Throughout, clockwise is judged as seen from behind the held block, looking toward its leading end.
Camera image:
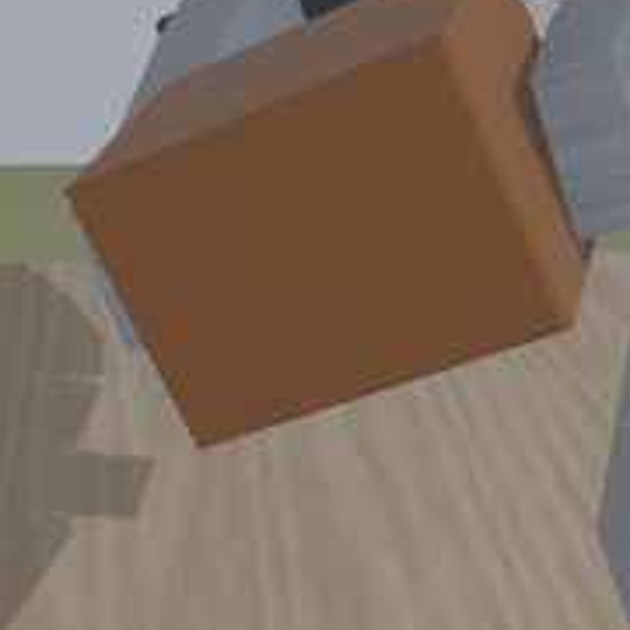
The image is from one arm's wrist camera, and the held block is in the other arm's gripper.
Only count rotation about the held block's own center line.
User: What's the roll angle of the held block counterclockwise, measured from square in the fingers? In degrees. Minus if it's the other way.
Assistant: -6
